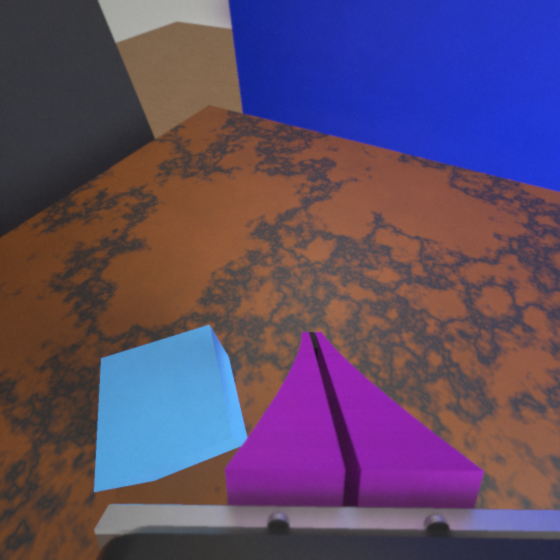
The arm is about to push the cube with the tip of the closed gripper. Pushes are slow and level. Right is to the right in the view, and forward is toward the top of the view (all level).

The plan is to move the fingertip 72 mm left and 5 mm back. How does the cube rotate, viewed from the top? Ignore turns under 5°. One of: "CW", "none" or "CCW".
CCW
